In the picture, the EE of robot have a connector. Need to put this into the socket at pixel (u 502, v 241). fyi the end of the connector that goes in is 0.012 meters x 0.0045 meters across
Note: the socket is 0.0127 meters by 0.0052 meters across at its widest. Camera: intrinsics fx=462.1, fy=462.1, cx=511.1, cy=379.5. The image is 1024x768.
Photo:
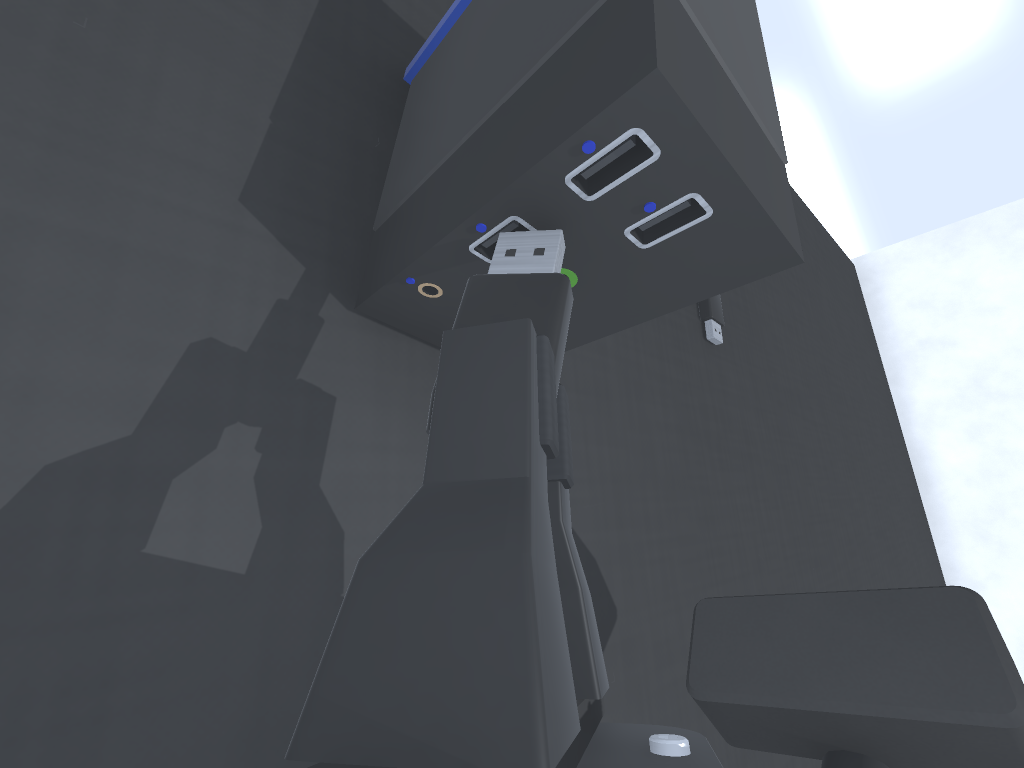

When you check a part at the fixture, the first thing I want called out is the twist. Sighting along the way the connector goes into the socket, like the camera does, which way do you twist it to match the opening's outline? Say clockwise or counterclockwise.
counterclockwise
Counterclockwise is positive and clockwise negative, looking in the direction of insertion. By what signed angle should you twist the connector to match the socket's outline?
+33°
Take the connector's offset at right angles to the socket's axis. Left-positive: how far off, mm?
-5.8 mm
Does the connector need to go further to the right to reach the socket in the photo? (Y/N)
N
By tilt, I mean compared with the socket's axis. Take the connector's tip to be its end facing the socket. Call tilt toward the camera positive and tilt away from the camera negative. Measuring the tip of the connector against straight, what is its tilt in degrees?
-6°
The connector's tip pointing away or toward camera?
away
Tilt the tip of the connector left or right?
Left
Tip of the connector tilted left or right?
Right
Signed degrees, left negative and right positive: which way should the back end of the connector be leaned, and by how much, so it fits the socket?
+7°
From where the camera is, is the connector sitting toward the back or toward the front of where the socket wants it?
front
